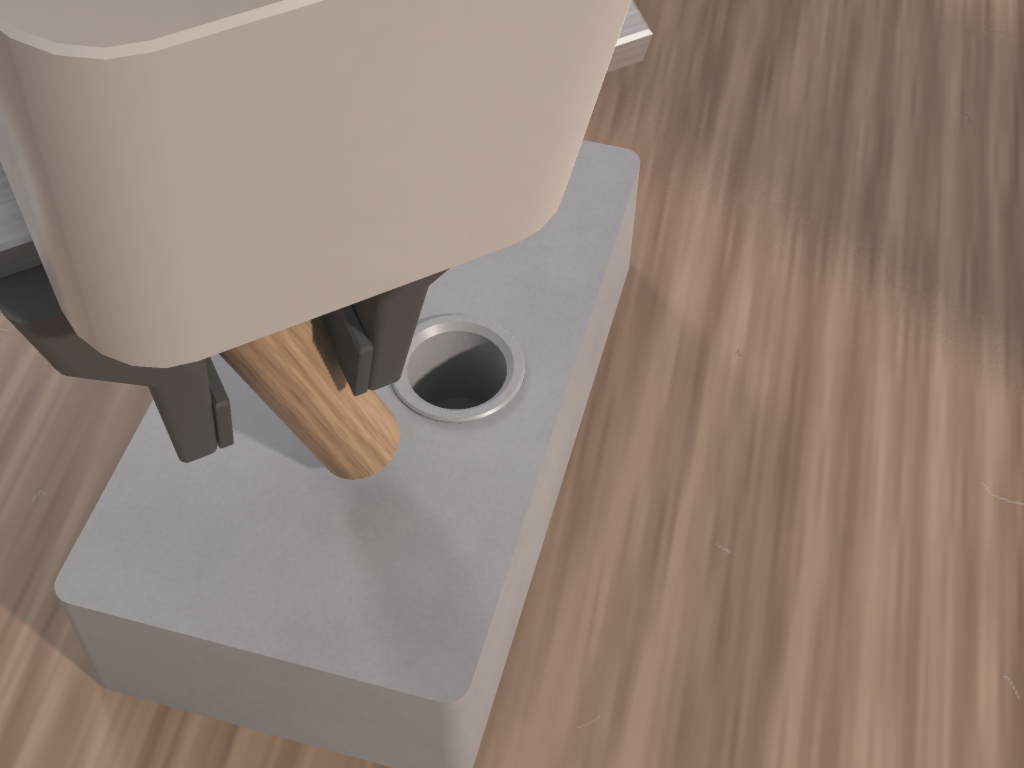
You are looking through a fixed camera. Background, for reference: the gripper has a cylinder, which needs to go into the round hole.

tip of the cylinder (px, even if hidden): (363, 445)
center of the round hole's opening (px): (456, 365)
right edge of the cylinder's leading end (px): (392, 439)
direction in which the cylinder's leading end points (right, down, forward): [0.27, 0.45, 0.85]
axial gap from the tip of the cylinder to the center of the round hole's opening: 3.6 mm
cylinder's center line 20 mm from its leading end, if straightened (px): (354, 370)
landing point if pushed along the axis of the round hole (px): (365, 457)
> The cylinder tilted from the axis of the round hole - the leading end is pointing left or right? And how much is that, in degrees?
17° right
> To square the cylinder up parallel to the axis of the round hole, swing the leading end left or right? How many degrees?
17° left
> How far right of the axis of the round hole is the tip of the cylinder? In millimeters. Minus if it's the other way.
-16.9
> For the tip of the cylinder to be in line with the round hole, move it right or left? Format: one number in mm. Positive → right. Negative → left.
16.9
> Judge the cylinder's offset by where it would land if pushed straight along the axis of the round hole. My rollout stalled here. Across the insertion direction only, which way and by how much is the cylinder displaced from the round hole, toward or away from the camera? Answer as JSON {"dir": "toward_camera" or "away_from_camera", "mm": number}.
{"dir": "toward_camera", "mm": 18.4}
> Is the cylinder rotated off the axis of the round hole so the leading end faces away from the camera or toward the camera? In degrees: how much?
8° away
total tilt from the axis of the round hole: 19°
